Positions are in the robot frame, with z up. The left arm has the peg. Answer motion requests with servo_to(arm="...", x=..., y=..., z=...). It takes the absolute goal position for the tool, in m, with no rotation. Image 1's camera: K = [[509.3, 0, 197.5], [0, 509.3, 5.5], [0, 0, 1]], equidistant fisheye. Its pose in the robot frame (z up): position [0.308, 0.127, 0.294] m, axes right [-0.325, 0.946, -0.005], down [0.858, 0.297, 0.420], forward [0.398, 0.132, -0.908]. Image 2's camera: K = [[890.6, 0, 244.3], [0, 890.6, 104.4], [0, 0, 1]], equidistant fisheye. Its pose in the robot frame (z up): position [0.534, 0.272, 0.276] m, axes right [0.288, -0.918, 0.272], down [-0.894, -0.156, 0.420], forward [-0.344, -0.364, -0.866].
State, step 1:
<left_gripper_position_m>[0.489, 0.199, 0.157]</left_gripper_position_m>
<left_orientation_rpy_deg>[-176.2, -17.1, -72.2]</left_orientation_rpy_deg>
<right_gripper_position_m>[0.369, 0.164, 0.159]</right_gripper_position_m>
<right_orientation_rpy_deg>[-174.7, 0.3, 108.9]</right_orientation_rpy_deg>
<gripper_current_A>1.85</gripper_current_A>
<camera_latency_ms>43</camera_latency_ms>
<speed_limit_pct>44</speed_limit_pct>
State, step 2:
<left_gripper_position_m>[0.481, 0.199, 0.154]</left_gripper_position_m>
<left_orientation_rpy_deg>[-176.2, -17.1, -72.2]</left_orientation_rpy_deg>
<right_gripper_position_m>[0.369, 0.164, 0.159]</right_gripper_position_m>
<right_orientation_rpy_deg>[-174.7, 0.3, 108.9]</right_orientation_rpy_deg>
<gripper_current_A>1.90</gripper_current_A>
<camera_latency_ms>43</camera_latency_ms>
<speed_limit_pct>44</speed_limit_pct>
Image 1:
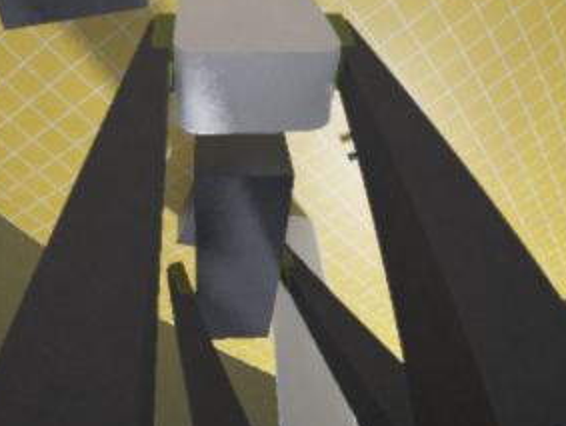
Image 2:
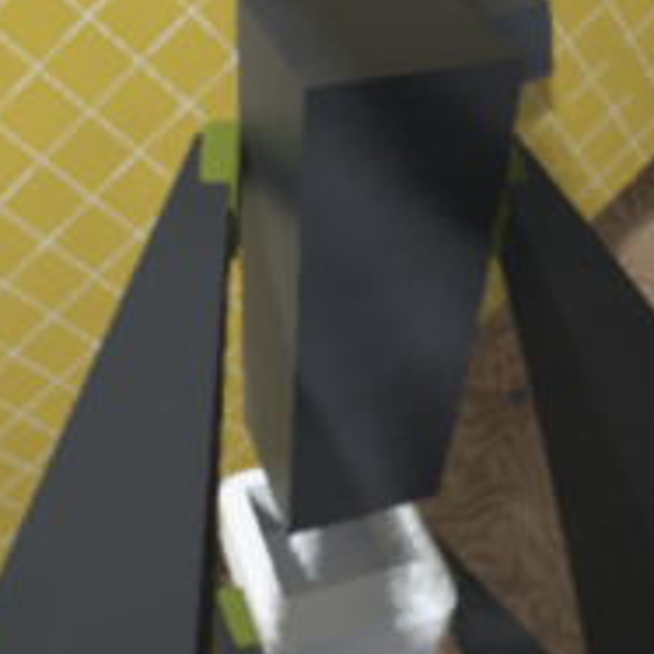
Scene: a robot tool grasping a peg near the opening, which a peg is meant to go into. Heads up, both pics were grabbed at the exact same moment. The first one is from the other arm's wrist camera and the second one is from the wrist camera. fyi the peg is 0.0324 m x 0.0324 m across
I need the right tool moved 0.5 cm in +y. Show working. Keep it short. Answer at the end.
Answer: Now at [0.369, 0.164, 0.159]
Move by [0.000, 0.005, 0.000]
x: 0.369 + 0.000 = 0.369
y: 0.164 + 0.005 = 0.169
z: 0.159 + 0.000 = 0.159
Answer: servo_to(arm="right", x=0.369, y=0.169, z=0.159)
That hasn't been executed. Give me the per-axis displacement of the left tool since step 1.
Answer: [-0.008, 0.000, -0.003]
